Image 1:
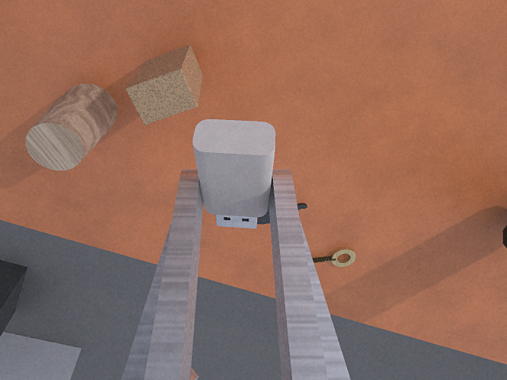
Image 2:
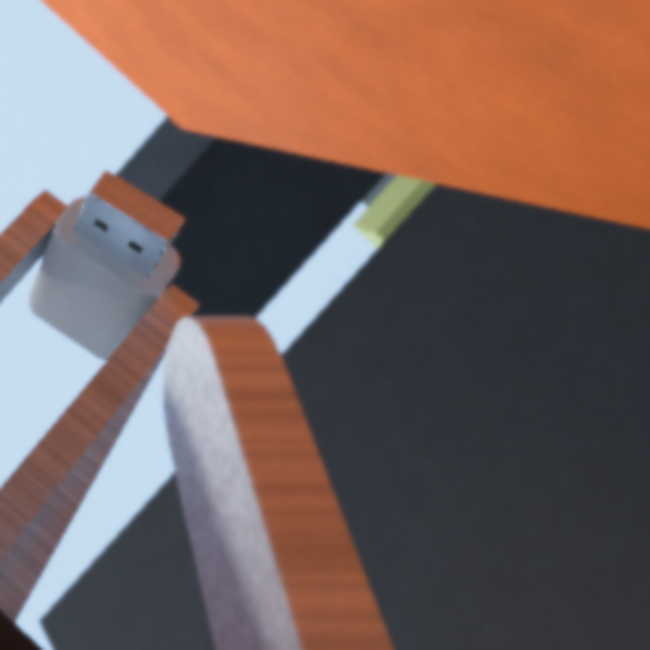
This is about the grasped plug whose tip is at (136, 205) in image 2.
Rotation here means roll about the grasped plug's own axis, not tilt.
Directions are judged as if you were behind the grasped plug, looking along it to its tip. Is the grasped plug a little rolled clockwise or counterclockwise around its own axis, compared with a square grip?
clockwise
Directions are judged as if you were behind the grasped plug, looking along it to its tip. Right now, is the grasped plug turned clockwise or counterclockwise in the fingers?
clockwise
